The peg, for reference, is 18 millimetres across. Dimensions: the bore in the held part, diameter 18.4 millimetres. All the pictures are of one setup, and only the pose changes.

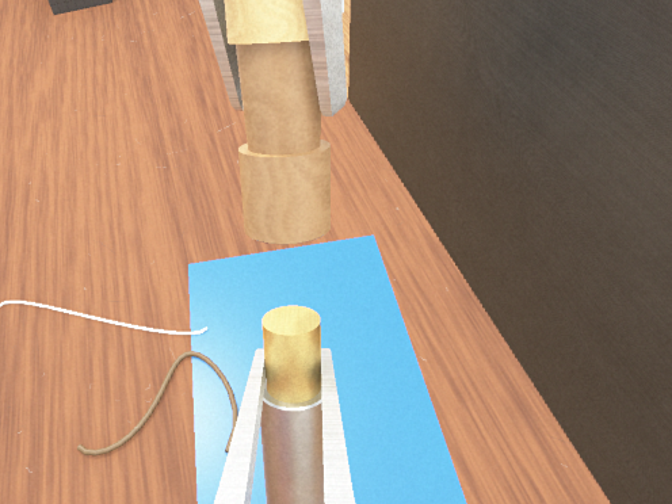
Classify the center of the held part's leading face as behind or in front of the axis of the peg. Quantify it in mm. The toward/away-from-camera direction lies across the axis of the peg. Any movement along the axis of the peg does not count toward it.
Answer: 0.0 mm
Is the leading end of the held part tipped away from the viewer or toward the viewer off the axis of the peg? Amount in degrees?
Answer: 0 degrees
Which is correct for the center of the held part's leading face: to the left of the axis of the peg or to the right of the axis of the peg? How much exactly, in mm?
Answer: 0.0 mm
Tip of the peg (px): [291, 319]

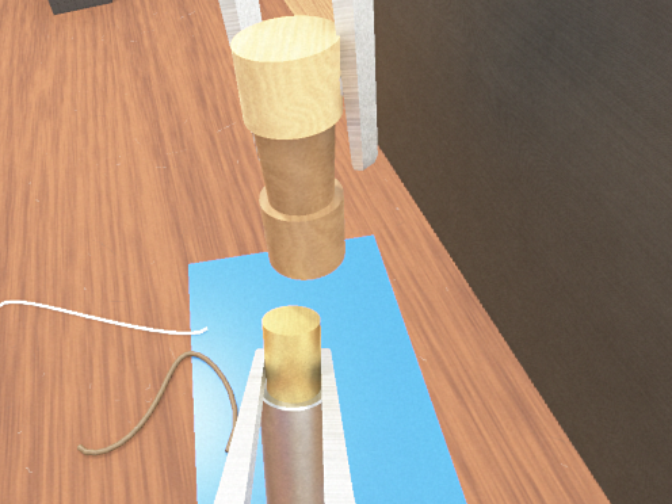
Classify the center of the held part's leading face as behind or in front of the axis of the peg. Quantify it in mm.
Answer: Behind, 14.1 mm
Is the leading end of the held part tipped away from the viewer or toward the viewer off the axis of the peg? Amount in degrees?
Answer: Away, 19 degrees
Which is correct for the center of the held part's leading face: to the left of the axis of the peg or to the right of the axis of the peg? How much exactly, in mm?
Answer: Right, 5.5 mm
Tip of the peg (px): [291, 319]

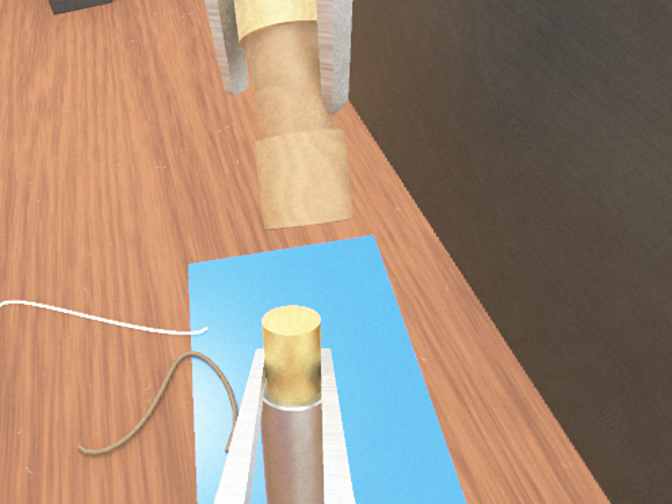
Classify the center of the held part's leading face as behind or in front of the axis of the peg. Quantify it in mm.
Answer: In front, 4.3 mm
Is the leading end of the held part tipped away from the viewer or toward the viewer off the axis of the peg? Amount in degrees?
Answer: Toward, 18 degrees
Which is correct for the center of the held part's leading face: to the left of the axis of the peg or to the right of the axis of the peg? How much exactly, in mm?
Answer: Right, 5.9 mm
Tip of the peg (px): [291, 319]

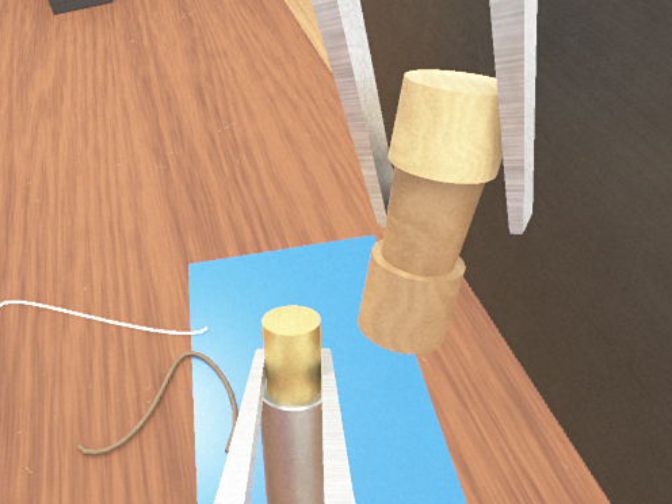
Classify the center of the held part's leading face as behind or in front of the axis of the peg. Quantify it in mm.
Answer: In front, 7.0 mm
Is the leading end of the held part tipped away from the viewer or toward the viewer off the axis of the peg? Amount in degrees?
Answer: Away, 5 degrees
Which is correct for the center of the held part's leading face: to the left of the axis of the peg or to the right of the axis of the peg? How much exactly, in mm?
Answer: Right, 31.9 mm
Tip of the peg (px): [291, 319]

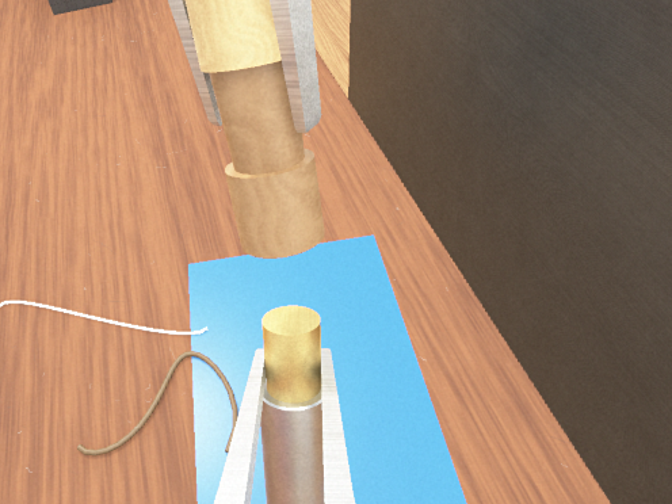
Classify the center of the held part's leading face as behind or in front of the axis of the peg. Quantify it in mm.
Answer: Behind, 1.1 mm
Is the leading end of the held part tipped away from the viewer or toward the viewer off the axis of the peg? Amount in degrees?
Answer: Away, 3 degrees
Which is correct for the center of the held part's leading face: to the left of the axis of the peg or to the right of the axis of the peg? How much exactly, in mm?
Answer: Left, 1.4 mm
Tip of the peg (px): [291, 319]

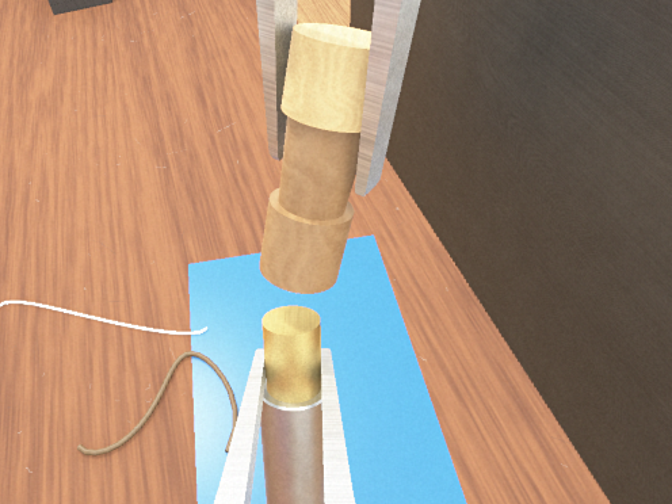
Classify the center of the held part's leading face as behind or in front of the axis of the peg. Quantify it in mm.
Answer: Behind, 6.7 mm
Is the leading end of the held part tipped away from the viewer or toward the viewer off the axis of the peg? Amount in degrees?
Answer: Away, 9 degrees
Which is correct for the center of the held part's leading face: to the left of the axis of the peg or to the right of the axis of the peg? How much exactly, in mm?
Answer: Right, 2.7 mm
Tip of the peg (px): [291, 319]

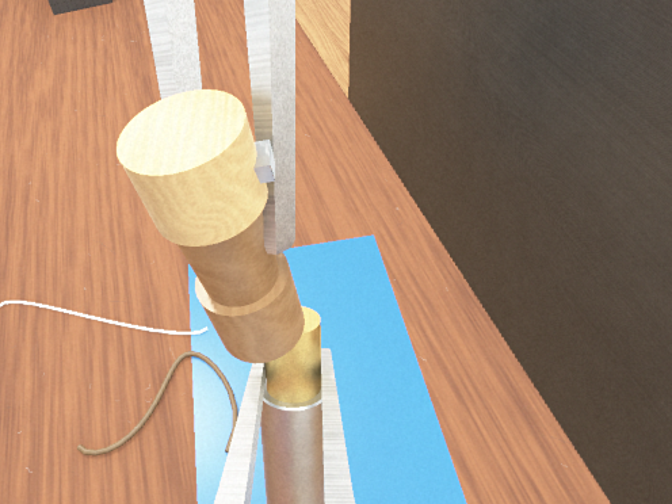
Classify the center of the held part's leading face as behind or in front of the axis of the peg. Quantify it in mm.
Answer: In front, 12.1 mm
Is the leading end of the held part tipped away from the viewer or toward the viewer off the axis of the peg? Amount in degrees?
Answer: Away, 25 degrees
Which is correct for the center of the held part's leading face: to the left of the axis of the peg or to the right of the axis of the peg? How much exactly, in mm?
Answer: Left, 8.5 mm
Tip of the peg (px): [291, 319]

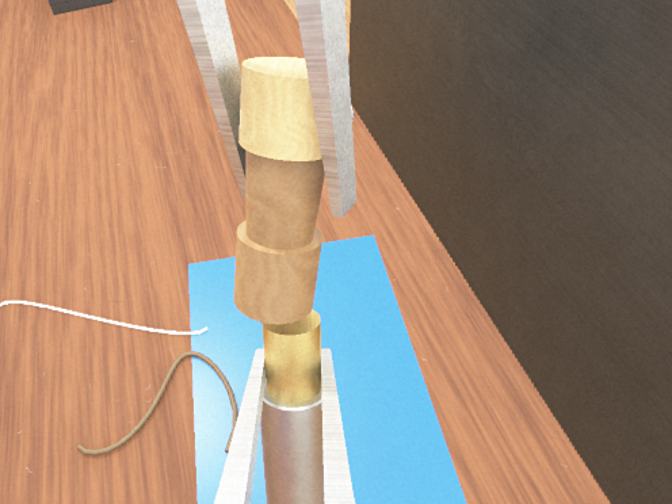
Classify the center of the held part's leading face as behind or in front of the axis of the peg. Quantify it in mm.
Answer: Behind, 1.2 mm
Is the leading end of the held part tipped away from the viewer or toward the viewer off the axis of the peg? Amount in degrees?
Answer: Away, 6 degrees
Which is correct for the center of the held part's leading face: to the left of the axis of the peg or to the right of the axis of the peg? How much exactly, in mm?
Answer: Left, 5.1 mm
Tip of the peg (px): [291, 319]
